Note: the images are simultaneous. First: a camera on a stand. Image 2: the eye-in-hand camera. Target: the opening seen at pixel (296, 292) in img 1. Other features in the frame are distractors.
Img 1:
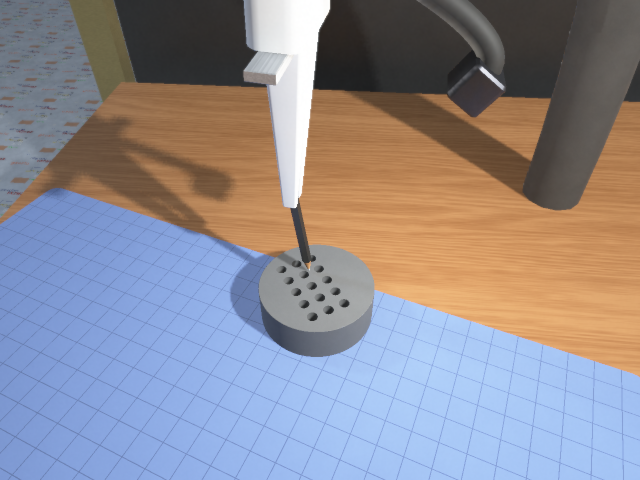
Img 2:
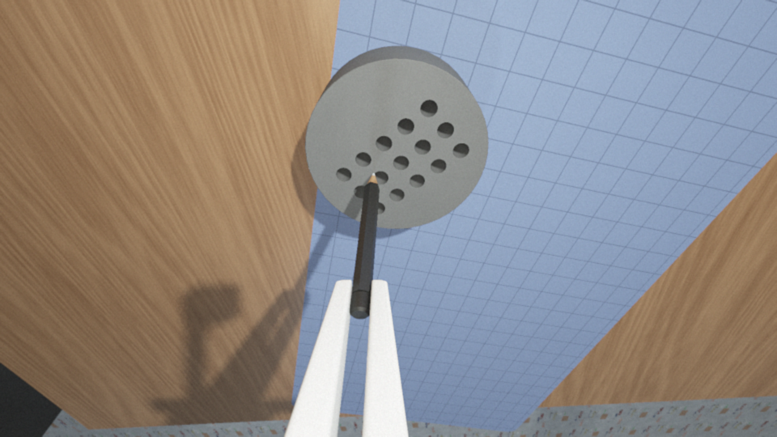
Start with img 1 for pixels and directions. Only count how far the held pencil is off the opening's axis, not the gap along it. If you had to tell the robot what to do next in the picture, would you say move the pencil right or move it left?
I'd say move it left.
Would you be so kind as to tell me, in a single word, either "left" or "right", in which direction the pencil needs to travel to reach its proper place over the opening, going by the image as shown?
left
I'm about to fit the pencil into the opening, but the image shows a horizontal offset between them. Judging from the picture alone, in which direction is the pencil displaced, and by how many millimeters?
Right, 11.5 mm.
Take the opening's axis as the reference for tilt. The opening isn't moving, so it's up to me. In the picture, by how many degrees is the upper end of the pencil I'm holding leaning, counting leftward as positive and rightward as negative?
8°
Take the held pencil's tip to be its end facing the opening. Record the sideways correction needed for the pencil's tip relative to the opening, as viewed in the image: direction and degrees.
Left, 8°
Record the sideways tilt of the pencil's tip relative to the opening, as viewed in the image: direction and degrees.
Right, 8°
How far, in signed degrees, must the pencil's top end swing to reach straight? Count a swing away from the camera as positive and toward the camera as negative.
-3°
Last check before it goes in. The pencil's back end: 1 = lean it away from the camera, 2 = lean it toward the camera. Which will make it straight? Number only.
2
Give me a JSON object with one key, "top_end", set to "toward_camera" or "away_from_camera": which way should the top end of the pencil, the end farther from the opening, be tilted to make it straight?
{"top_end": "toward_camera"}
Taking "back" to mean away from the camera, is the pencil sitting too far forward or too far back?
too far back
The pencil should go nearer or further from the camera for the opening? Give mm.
Nearer, 21.8 mm.
